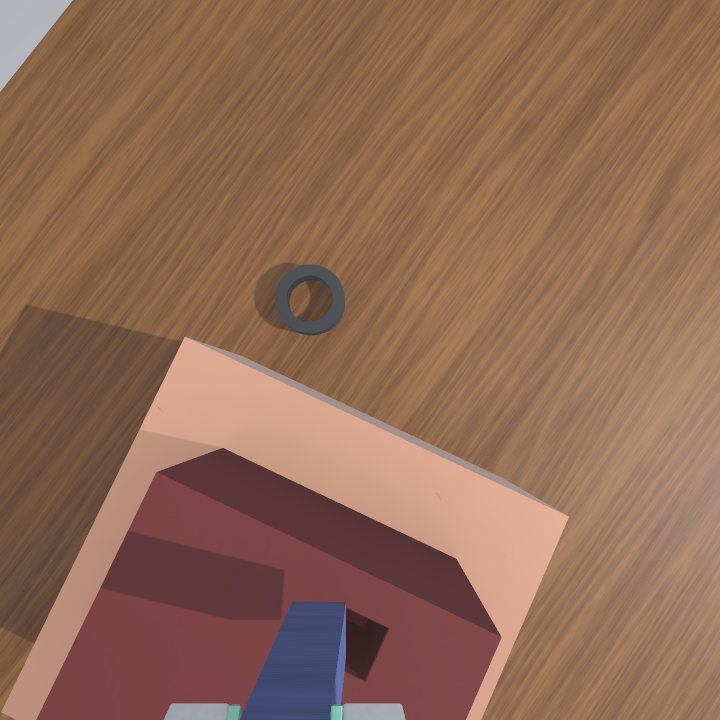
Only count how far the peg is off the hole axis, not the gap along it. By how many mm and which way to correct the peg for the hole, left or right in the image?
6 mm right
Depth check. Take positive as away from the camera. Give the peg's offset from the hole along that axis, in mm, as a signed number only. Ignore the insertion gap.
-6
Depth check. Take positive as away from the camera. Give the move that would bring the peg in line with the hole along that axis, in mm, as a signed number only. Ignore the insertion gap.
+6
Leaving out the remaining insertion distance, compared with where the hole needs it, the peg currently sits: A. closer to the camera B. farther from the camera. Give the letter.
A
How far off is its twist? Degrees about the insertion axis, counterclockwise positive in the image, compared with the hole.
+25
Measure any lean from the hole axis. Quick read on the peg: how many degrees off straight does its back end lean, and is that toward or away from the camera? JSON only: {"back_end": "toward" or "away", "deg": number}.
{"back_end": "toward", "deg": 3}
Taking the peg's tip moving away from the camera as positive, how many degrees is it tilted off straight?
3°
